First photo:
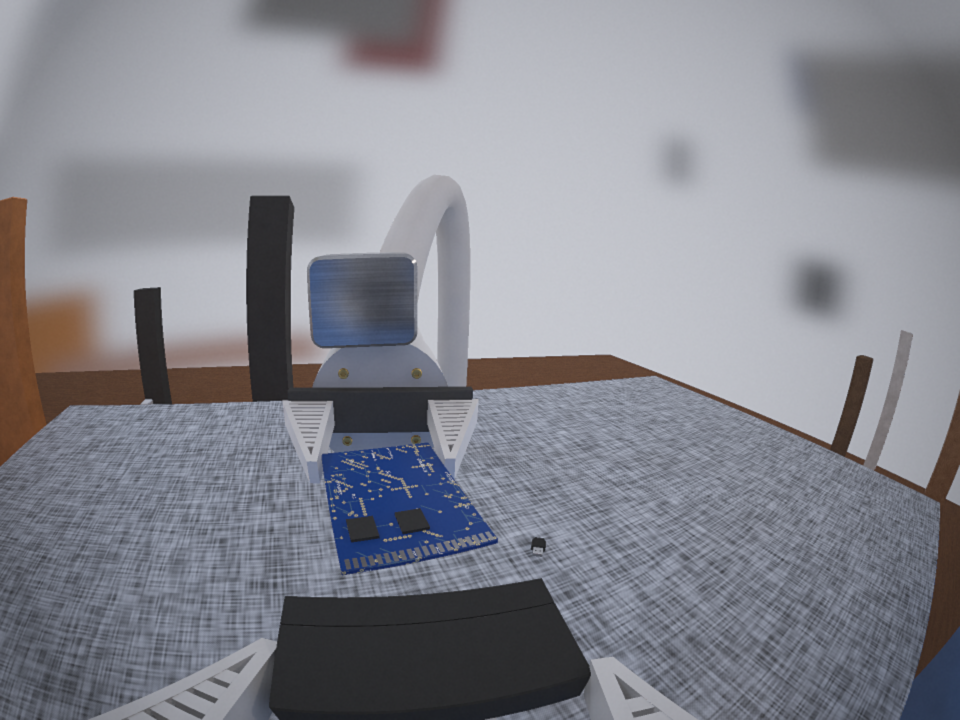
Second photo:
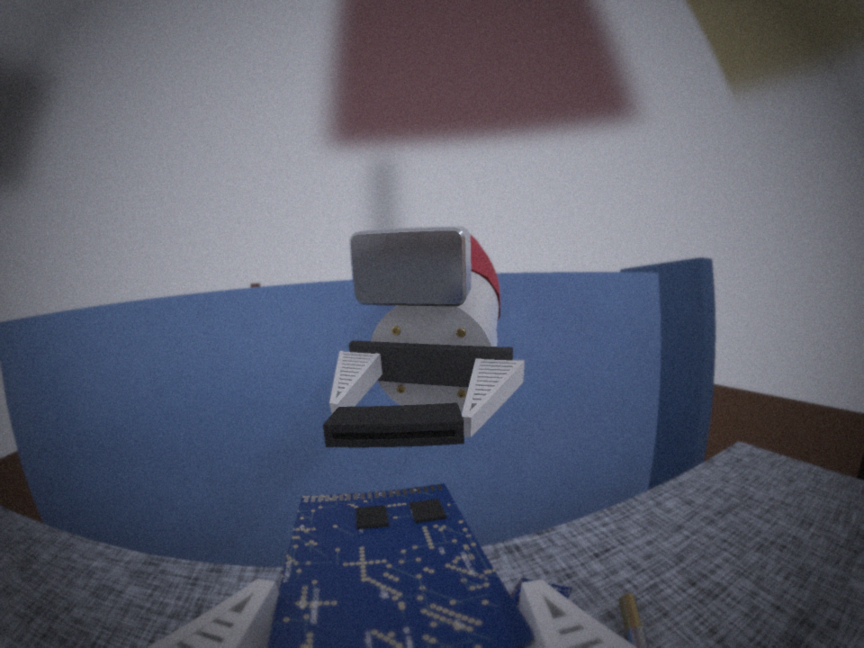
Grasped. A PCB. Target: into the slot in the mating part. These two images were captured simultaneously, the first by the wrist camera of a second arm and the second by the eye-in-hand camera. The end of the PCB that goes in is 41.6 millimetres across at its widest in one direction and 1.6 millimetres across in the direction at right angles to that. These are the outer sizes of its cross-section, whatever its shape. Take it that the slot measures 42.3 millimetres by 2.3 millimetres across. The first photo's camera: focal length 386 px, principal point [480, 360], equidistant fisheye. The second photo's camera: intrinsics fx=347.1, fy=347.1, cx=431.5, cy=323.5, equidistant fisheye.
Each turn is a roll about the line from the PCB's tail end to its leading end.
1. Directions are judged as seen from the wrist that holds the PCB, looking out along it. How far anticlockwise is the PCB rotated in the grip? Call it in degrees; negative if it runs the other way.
0

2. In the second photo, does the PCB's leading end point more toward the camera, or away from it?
Away
